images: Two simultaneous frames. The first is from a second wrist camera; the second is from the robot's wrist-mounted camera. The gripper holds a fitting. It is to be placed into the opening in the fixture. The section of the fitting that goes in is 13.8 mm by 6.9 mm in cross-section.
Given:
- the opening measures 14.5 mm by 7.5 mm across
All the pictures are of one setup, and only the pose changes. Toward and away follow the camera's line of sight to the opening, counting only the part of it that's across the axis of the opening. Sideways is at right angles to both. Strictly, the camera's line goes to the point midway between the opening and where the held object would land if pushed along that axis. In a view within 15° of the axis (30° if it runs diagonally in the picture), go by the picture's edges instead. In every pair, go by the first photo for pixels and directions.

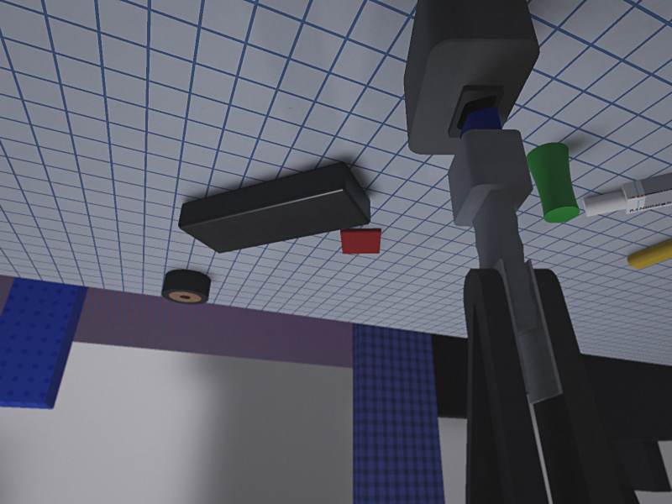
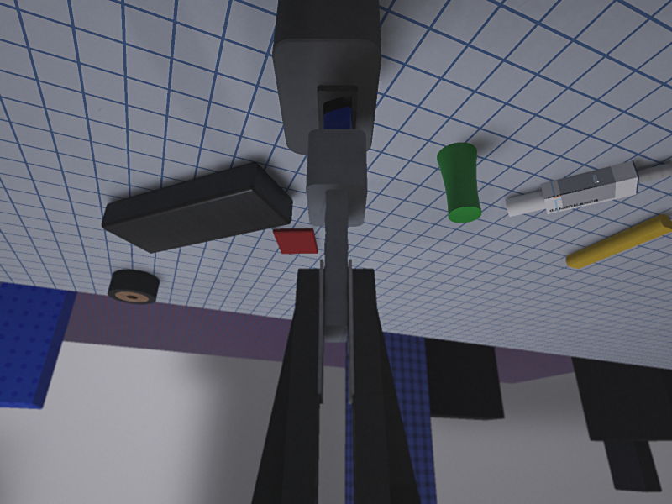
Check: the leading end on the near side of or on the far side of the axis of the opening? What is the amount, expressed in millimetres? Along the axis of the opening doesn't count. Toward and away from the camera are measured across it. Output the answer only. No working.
0 mm

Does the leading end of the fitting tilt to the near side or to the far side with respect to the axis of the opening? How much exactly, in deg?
0 degrees

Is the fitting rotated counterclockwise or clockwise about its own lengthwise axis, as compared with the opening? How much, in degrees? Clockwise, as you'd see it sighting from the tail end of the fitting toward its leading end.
0 degrees

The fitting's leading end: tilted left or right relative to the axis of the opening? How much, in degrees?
0 degrees

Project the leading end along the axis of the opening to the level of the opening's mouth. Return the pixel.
[474, 115]

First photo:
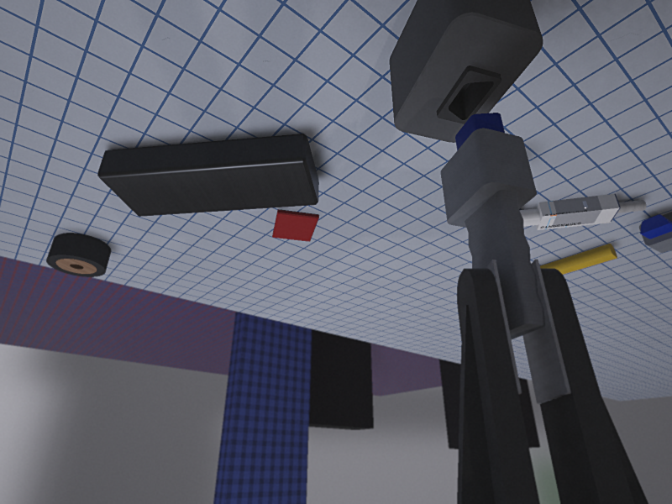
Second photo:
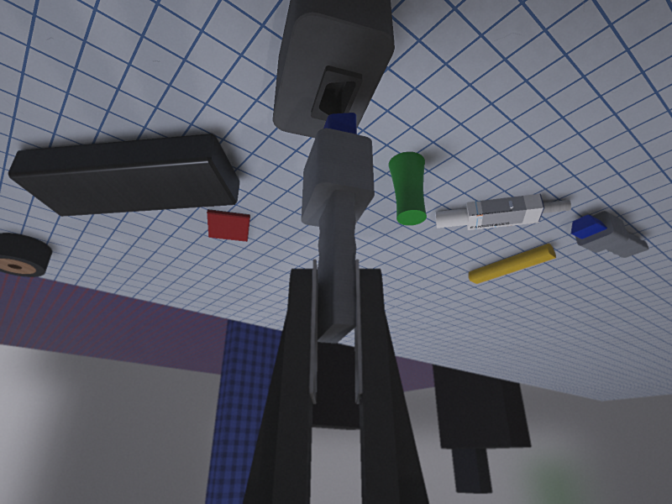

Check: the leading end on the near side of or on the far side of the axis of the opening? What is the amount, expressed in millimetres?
0 mm

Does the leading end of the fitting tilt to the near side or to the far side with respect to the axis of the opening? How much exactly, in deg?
0 degrees

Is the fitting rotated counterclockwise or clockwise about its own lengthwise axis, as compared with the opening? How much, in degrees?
0 degrees

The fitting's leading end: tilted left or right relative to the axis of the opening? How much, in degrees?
0 degrees

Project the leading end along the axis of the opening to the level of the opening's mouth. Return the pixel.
[468, 99]

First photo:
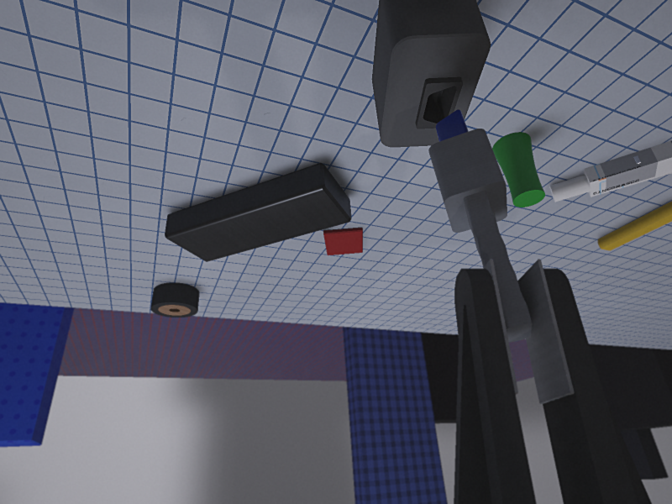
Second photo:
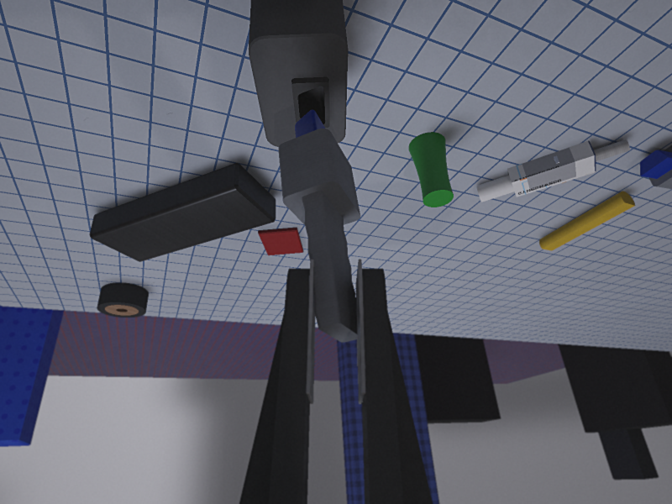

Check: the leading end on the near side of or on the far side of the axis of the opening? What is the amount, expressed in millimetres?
4 mm to the near side

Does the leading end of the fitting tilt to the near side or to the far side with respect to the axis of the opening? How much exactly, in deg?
2 degrees to the near side

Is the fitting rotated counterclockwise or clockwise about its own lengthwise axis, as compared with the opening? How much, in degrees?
22 degrees counterclockwise

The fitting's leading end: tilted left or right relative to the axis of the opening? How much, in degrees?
4 degrees left

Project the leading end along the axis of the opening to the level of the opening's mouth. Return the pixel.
[441, 95]
